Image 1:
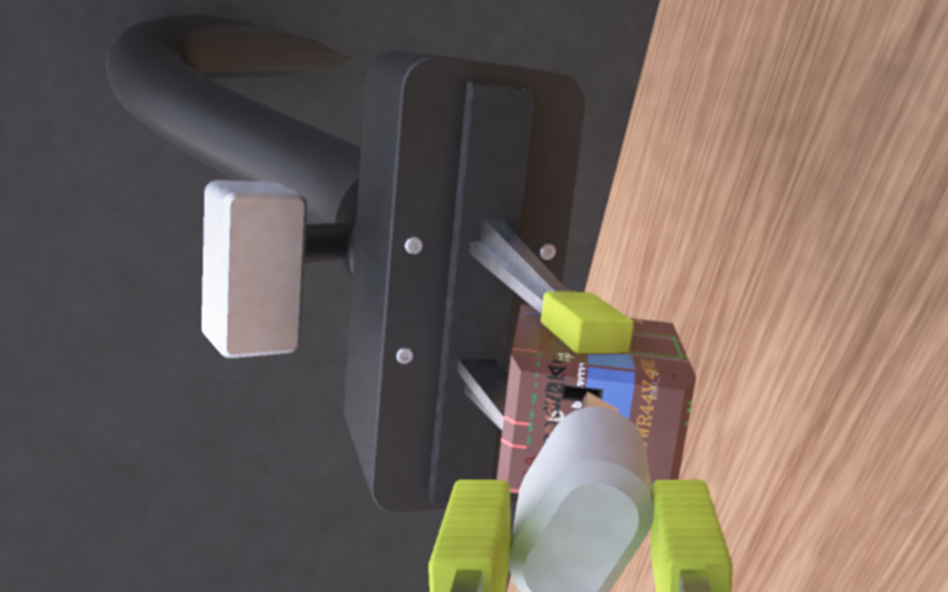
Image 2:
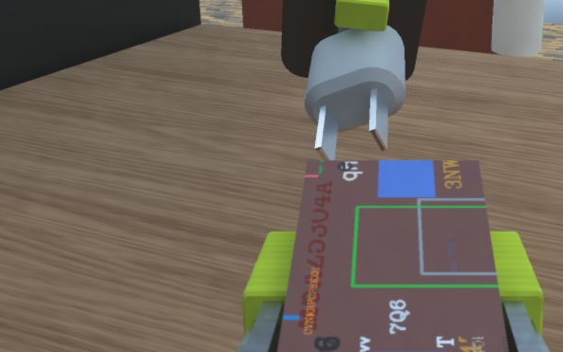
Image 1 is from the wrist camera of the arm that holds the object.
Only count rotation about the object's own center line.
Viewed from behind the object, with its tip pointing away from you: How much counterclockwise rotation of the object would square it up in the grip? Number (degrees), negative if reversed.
30.3
